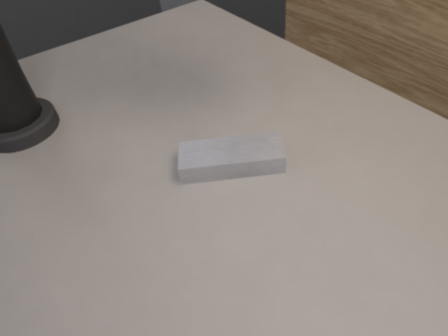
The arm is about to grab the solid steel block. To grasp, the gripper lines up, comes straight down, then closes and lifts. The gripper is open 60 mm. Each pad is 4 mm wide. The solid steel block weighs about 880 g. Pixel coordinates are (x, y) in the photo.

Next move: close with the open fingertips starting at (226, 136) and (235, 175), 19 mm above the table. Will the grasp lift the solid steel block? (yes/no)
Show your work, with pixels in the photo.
Way in: clear.
The fingers overlap it by 5 mm from their tips.
Width at the pads: 42 mm
Once gripped, the pads press on it about 5° from head-on.
Weight: about 880 g
Center of mass: (231, 157), 1 mm horizontally from the middle of where it's gripped
The pads can hold that.
Answer: yes
